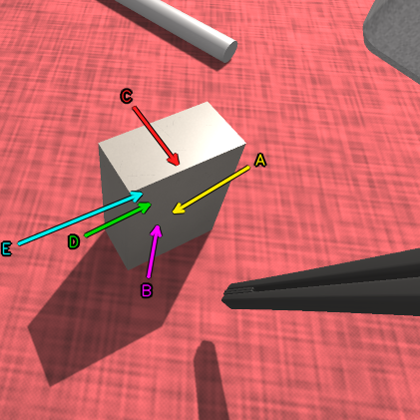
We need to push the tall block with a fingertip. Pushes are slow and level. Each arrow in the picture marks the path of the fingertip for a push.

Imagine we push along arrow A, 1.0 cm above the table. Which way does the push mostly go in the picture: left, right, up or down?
left

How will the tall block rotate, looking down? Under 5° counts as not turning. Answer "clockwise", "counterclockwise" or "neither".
neither
